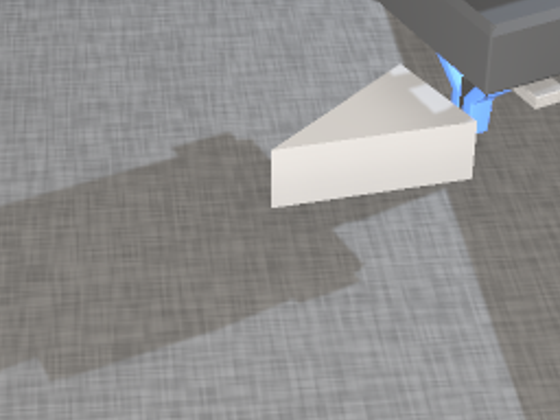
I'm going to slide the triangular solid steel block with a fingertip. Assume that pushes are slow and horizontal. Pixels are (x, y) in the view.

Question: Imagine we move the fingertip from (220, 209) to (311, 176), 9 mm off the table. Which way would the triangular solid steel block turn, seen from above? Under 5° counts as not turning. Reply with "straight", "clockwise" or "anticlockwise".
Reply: straight
